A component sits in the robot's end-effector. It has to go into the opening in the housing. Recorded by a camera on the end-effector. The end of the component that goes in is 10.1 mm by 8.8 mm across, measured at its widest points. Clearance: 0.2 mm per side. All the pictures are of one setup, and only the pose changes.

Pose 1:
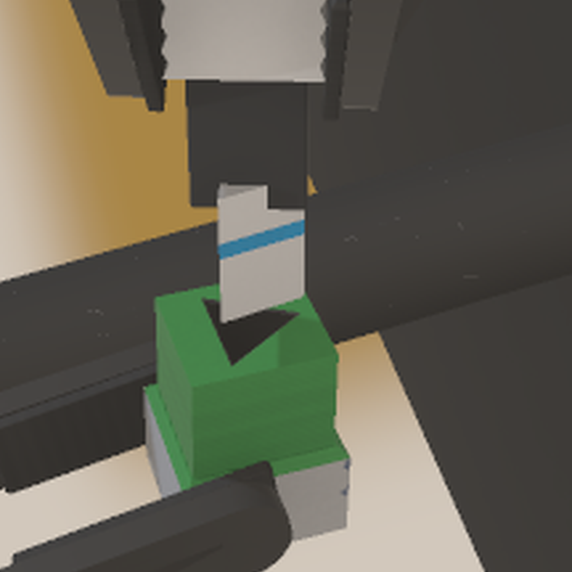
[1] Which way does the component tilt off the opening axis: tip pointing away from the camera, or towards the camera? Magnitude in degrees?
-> 3° towards
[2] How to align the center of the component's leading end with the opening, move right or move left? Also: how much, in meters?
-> 0.001 m left
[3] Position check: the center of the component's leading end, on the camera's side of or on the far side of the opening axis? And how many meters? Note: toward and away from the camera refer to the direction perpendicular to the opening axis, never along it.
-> 0.001 m to the camera's side
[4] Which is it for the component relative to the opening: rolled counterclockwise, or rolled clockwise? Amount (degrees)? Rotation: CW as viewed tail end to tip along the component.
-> 22° clockwise
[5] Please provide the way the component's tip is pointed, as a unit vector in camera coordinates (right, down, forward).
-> [0.03, 0.89, 0.46]

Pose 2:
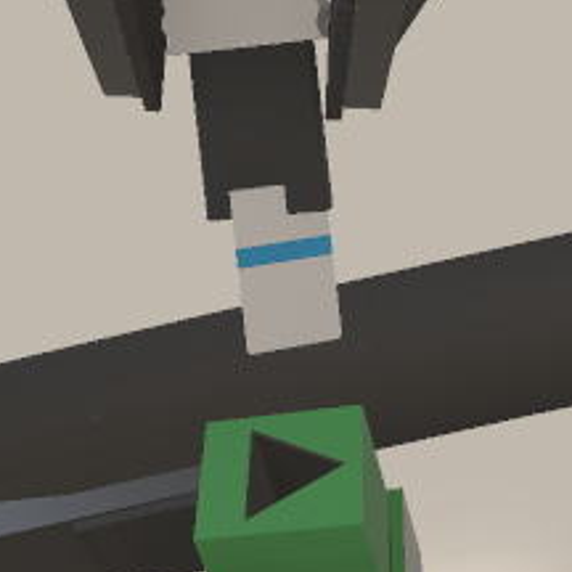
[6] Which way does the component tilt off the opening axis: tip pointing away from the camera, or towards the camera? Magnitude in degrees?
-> 31° towards
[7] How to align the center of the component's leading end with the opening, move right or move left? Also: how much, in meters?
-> 0.005 m left
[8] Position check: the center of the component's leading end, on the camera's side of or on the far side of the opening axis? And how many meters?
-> 0.005 m to the far side
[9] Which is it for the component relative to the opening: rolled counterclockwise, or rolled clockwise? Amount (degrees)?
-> 1° clockwise
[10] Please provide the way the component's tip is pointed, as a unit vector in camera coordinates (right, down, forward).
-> [0.11, 0.99, -0.02]
